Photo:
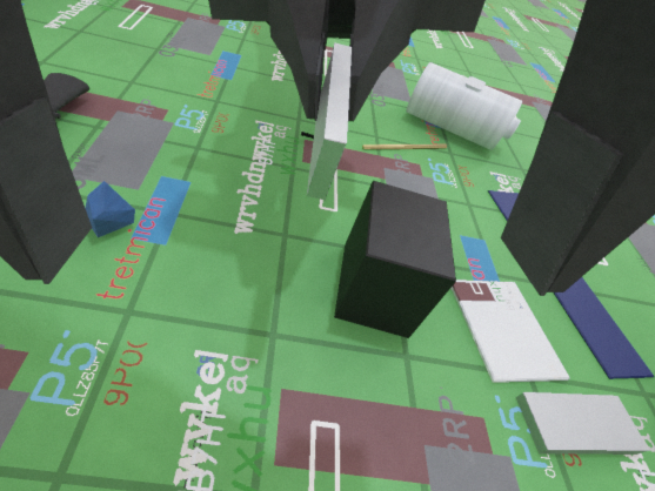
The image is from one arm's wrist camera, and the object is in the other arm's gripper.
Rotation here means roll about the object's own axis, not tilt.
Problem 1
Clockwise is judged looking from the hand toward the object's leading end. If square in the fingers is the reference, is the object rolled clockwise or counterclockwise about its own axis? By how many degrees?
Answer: counterclockwise, 11°
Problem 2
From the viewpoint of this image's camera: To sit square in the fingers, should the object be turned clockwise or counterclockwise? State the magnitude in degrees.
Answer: counterclockwise, 11°
